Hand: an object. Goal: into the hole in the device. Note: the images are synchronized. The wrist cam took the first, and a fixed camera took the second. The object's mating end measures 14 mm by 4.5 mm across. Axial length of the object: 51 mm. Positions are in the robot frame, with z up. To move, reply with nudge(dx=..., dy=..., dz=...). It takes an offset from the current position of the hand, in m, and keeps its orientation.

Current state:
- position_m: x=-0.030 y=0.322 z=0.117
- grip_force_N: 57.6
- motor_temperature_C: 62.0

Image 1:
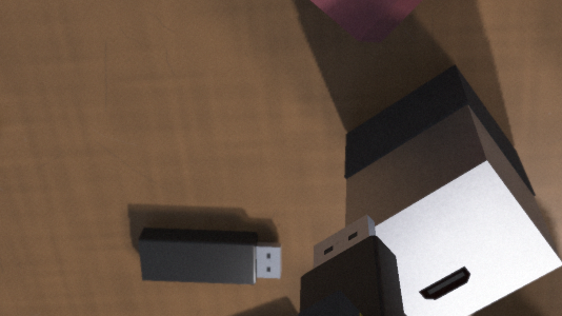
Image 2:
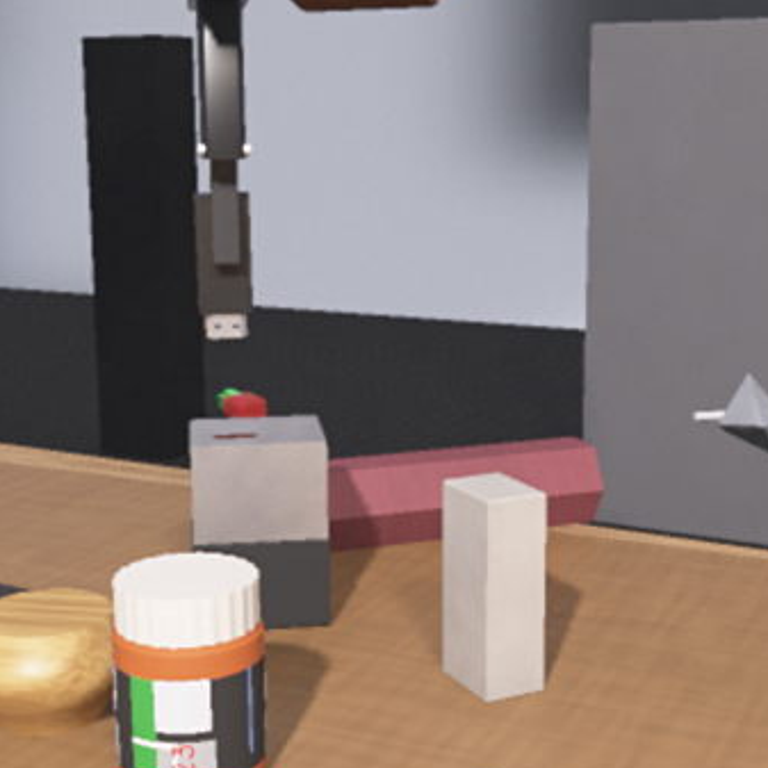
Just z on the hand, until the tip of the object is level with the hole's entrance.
nudge(dx=0.000, dy=0.000, dz=-0.026)
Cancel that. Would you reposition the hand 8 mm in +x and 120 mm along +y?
nudge(dx=0.008, dy=0.120, dz=0.000)
